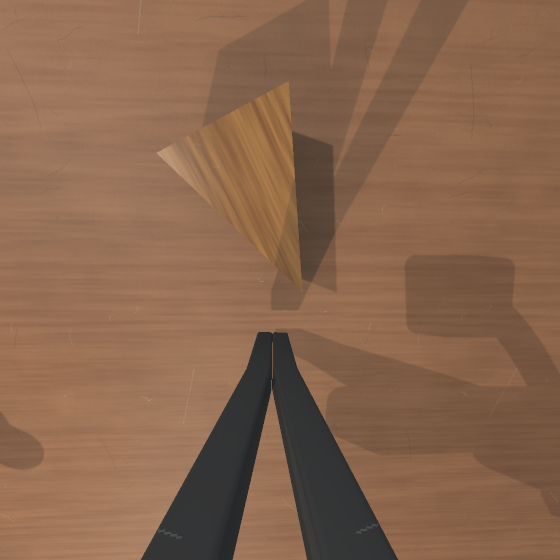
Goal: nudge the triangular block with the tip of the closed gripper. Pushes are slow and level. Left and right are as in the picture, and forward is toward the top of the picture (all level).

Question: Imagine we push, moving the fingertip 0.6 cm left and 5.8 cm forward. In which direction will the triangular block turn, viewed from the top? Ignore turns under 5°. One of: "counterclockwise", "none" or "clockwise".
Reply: counterclockwise
